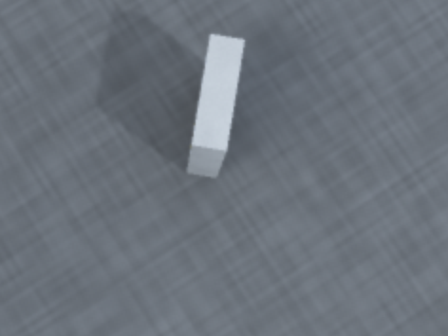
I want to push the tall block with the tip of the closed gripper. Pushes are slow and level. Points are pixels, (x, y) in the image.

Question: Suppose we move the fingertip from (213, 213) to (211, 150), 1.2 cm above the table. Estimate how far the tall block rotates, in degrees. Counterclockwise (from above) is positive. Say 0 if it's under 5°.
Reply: 0
